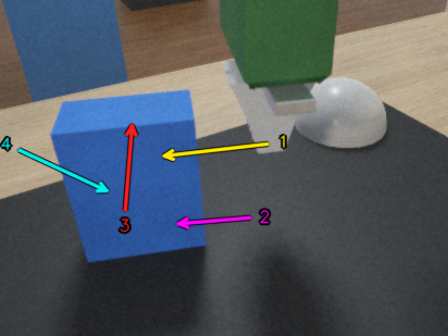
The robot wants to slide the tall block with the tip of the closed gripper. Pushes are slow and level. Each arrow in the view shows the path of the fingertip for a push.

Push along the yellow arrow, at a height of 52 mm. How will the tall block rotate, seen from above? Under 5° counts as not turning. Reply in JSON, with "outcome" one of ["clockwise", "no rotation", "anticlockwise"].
{"outcome": "no rotation"}
